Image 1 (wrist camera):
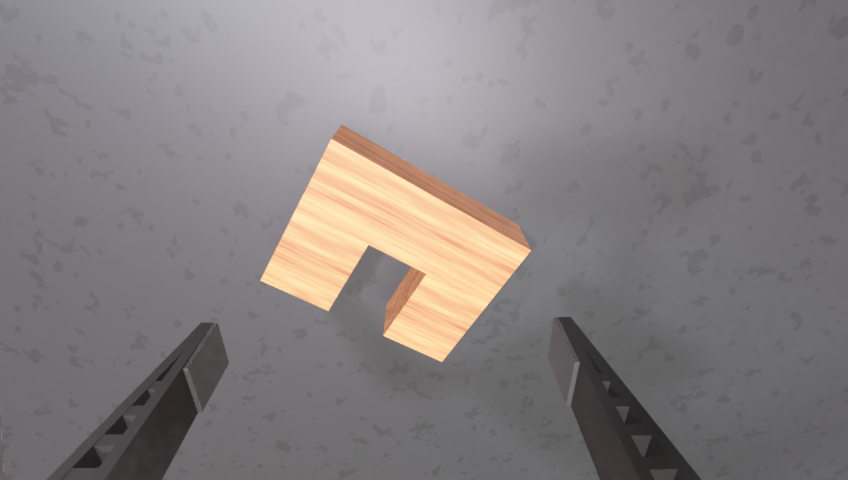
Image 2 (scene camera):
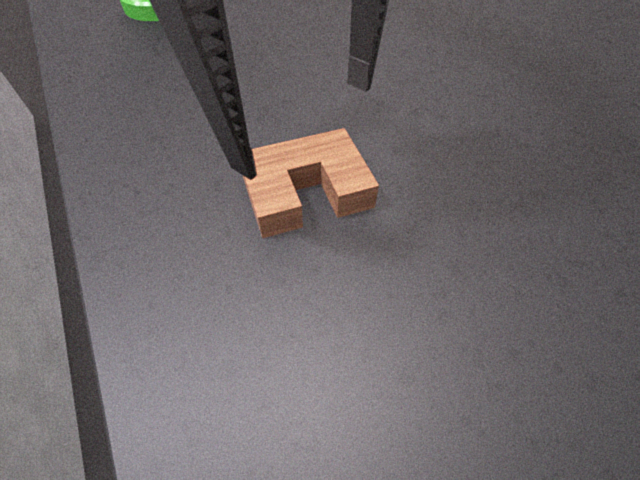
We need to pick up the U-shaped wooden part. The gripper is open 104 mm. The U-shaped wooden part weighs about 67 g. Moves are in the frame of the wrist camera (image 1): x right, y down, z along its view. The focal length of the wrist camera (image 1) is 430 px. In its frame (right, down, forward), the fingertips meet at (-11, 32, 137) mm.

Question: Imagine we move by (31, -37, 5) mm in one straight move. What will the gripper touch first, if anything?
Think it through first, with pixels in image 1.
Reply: Path of the gripper's tip: (388, 340) to (483, 224)
Height above the table: 63 mm to 43 mm
Nothing is in the way.
Answer: Nothing

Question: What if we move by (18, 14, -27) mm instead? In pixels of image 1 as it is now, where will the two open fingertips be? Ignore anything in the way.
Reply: (247, 422) and (653, 414)

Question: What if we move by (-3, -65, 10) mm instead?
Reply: (228, 145) and (533, 142)

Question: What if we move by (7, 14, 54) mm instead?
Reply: (296, 345) and (530, 341)
